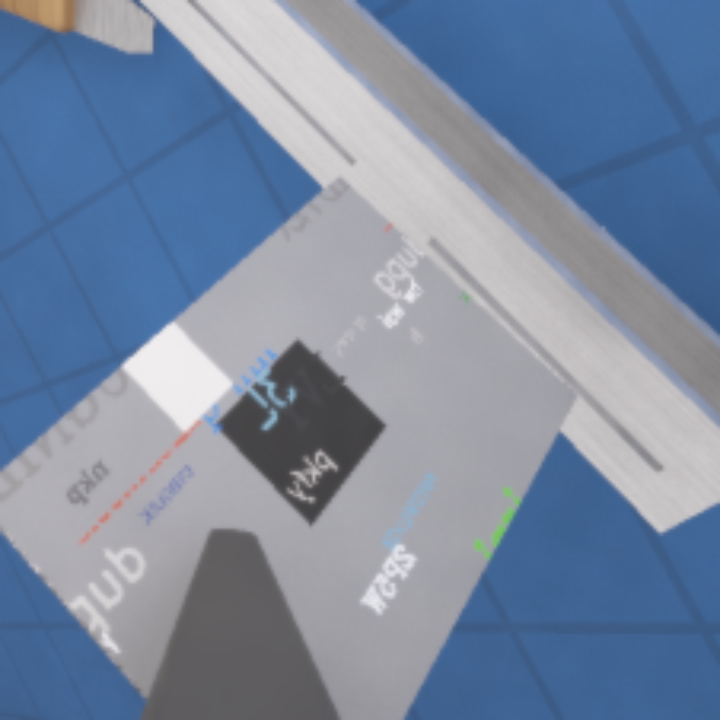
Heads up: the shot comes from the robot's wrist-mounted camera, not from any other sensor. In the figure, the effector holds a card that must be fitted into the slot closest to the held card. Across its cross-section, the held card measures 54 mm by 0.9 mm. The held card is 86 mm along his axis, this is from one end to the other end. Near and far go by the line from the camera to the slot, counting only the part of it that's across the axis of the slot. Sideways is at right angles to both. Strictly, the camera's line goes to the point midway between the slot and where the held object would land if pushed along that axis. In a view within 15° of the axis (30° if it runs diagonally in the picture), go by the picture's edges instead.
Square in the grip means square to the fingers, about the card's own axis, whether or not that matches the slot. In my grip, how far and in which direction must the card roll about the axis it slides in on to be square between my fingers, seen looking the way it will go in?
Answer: 23° counterclockwise

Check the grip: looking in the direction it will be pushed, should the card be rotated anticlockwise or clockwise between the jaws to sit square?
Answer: It should be rotated anticlockwise between the jaws.

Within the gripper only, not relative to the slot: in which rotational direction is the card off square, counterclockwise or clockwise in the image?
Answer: Clockwise

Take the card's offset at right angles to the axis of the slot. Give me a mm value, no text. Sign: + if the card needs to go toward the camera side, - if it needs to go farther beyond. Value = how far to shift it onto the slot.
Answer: -7.6

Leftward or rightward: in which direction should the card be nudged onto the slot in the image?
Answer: Rightward

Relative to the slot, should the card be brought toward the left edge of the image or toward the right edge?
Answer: It should be brought toward the right edge.

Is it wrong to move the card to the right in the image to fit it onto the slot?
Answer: No

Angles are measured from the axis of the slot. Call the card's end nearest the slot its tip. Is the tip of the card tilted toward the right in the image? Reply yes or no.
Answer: no

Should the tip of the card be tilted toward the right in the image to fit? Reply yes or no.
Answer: yes

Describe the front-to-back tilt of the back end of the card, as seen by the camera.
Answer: Leaning away from the camera

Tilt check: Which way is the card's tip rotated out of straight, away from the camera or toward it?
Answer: The tip is rotated 4° toward the camera.
